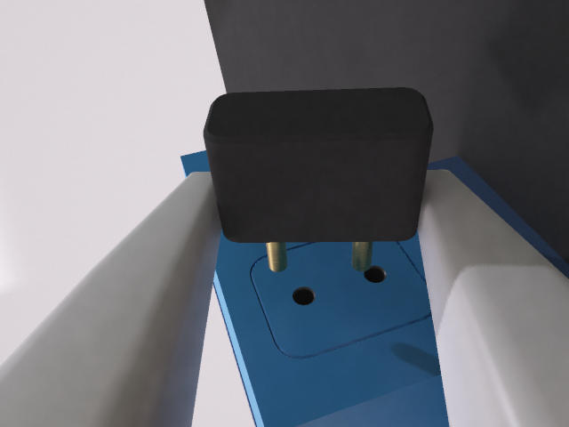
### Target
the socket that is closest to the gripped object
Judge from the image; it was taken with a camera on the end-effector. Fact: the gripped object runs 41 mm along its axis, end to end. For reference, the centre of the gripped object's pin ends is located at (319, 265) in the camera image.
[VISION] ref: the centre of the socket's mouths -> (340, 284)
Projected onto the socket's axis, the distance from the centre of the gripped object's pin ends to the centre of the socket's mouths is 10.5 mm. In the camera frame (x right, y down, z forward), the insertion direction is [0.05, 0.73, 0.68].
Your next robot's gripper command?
Roll the gripped object 21.2° counterclockwise, as seen from its tail end. Shift the gripped object 4.9 mm right and 3.1 mm away from the camera. Then push it straight in.
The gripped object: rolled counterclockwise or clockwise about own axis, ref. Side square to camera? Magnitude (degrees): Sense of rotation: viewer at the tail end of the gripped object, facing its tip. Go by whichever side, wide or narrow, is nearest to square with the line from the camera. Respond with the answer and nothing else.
0.7° clockwise
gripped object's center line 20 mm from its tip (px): (318, 200)
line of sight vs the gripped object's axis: 41.1°
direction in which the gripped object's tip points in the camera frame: [0.06, 0.73, 0.68]
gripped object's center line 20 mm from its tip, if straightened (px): (319, 201)
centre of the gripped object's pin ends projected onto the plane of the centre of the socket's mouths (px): (319, 294)
